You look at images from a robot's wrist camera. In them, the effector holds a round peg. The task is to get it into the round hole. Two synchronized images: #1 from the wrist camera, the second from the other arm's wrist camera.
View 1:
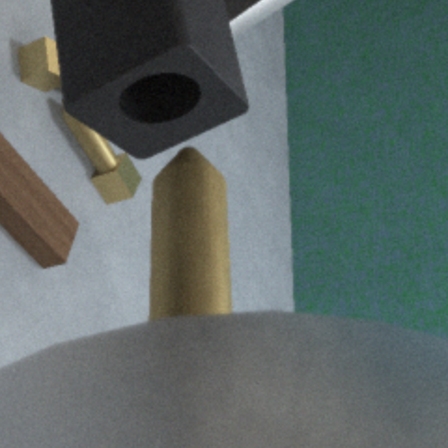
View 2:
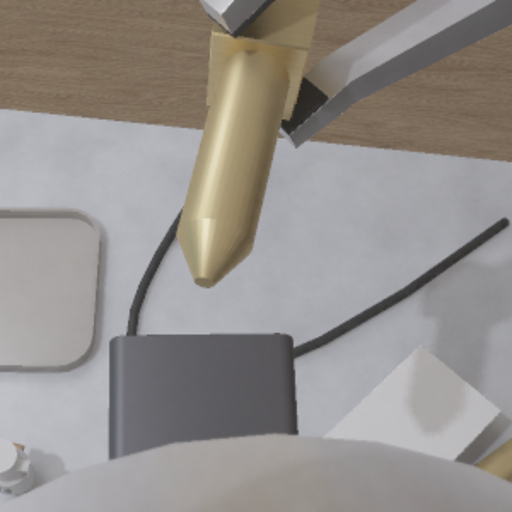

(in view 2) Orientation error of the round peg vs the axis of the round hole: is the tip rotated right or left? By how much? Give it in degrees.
left, 14°
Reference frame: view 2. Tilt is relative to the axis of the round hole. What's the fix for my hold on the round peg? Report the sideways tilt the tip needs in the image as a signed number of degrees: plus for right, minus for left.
14°
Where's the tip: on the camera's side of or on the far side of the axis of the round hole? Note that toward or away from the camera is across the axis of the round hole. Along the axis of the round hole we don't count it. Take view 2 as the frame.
camera's side
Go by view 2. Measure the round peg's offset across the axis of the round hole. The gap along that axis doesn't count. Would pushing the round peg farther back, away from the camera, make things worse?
No
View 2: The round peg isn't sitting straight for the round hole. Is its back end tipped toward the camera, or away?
Away
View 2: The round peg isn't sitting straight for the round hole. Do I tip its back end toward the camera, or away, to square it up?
Toward
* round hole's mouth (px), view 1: (159, 99)
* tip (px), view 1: (188, 152)
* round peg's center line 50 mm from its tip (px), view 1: (190, 308)
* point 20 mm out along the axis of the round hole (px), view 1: (170, 158)
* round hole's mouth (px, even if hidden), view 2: (215, 358)
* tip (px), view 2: (204, 282)
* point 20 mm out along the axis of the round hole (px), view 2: (213, 286)
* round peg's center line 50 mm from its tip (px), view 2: (243, 124)
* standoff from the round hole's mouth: 19 mm
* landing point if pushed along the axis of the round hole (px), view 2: (205, 353)
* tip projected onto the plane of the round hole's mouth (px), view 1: (177, 96)
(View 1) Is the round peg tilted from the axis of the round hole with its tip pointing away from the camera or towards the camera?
away
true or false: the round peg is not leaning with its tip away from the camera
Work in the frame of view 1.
false
